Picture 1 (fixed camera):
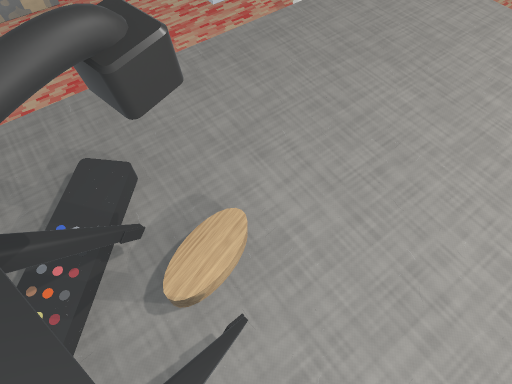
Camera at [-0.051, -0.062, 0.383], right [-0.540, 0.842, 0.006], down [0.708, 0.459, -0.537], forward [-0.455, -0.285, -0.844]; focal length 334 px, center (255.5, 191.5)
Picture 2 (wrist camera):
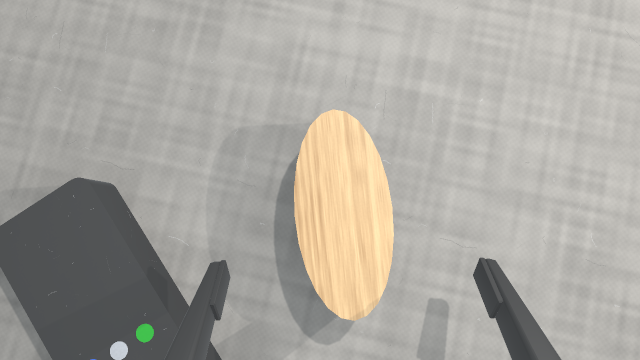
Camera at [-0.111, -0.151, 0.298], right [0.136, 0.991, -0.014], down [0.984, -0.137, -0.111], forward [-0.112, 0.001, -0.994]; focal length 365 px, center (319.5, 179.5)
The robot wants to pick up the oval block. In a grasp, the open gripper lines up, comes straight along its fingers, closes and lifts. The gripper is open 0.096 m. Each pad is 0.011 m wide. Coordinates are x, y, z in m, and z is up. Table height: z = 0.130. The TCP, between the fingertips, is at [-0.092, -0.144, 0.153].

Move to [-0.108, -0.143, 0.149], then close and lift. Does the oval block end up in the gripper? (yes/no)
yes

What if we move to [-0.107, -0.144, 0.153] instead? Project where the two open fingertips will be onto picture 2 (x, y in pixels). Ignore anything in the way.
[222, 228] and [466, 225]
